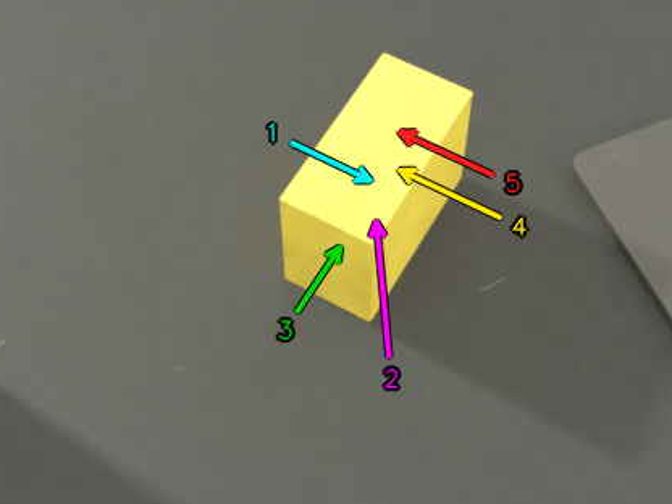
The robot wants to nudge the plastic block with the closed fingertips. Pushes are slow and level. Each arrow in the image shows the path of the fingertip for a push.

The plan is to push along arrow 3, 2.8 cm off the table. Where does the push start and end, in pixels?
From (297, 311) to (339, 247)

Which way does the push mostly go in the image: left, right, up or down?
up

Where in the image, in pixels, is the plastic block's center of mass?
(376, 187)

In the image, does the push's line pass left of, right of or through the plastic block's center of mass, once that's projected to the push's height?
Through it

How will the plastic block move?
It slides along with almost no turn.
